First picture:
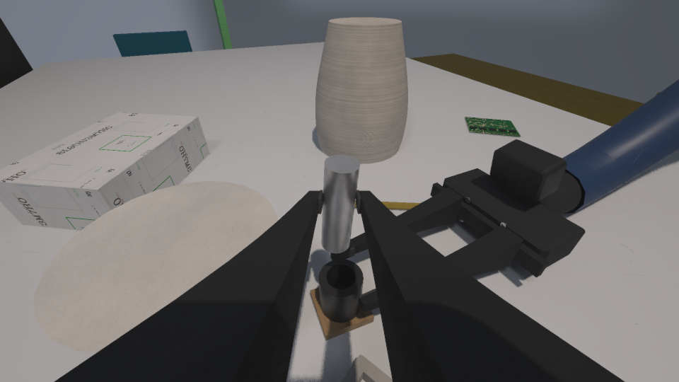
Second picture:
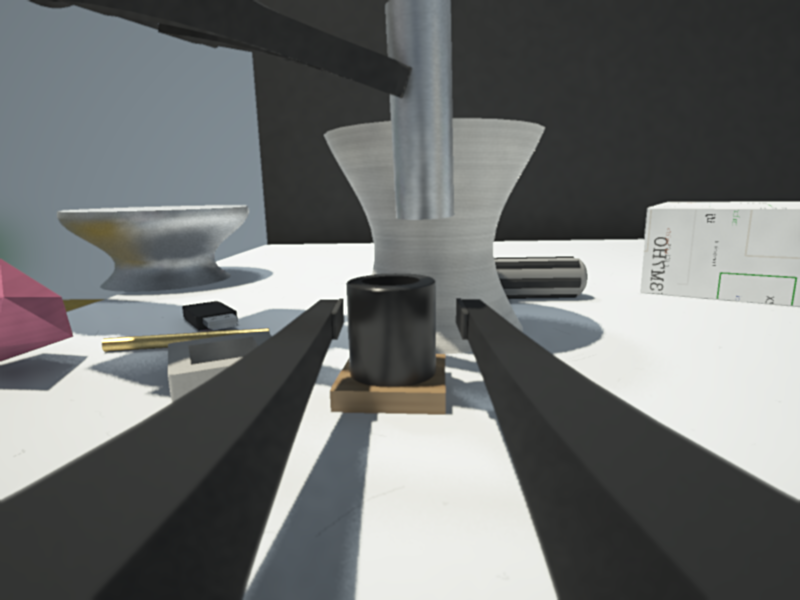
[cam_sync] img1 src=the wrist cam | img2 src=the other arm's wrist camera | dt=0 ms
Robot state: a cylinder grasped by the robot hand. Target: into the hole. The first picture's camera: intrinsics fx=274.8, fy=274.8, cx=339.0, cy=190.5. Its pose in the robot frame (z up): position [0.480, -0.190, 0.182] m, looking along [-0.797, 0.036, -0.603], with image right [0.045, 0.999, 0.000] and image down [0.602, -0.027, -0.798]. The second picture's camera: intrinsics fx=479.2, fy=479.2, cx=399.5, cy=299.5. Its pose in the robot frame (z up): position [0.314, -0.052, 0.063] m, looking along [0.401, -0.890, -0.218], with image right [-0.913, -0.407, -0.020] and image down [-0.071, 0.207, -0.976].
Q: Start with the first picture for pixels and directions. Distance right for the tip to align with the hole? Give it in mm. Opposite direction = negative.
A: 3
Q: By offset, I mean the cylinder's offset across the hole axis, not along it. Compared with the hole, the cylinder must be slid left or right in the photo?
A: Right
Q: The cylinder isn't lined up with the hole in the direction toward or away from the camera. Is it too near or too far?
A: Too far
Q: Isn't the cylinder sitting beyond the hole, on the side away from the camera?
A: Yes
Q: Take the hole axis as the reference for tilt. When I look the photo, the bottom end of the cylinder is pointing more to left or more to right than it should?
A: left
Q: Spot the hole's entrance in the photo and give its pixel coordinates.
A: [340, 276]
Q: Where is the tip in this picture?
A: [335, 242]
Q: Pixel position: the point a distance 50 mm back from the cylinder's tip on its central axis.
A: [341, 173]
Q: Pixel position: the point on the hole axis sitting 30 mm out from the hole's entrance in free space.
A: [341, 243]
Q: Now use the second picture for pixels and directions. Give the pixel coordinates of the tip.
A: [425, 216]
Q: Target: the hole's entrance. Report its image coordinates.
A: [390, 280]
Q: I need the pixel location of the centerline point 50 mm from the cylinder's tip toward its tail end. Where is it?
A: [418, 29]
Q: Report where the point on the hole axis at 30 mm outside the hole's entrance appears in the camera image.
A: [388, 180]
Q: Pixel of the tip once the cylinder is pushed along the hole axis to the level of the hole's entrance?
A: [425, 280]
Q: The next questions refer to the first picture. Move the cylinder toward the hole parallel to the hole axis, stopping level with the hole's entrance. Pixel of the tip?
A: [335, 262]
